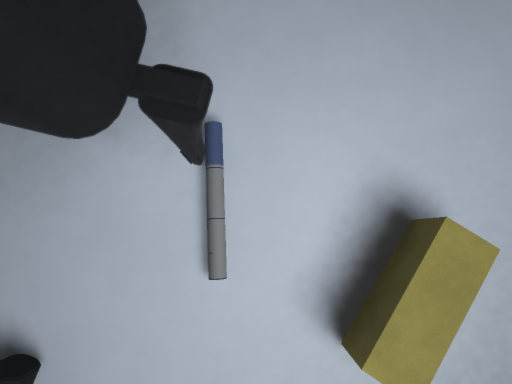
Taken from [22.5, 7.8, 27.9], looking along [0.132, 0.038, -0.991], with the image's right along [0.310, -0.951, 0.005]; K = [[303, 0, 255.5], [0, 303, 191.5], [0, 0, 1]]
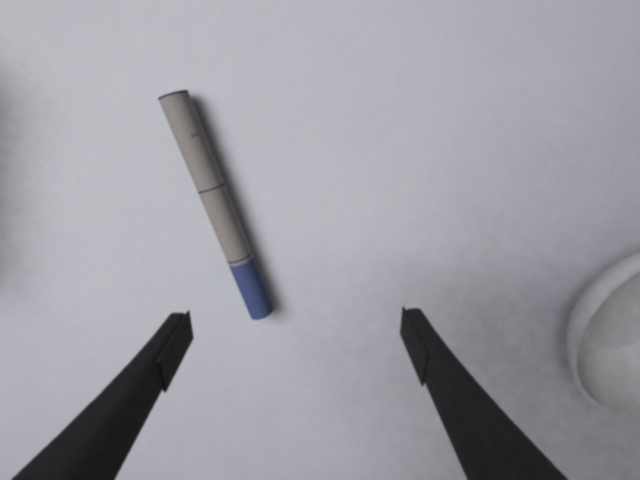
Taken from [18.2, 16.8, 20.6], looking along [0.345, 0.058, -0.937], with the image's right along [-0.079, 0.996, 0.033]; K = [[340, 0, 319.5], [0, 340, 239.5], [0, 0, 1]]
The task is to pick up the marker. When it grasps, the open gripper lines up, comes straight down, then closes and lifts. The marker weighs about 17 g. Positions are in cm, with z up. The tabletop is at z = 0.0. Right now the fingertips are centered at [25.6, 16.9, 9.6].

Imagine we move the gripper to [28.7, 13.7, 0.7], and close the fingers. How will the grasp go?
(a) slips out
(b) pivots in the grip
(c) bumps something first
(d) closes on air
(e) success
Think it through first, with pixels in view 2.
Open fingertips: [189, 282] and [311, 280]
Their height above the table: 0.7 cm
Way in: clear.
The fingers overlap it by 0.9 cm from their tips.
Width at the pads: 1.9 cm
Once gripped, the pads press on it head-on.
Weight: about 17 g
Center of mass: [223, 216], 4.6 cm horizontally from the middle of where it's gripped
The pads can hold that.
Answer: e

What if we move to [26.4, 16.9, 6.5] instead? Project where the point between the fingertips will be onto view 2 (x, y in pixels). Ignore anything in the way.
[298, 299]

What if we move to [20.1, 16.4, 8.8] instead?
[292, 171]

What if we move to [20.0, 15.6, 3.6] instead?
[281, 150]

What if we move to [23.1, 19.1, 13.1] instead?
[383, 321]
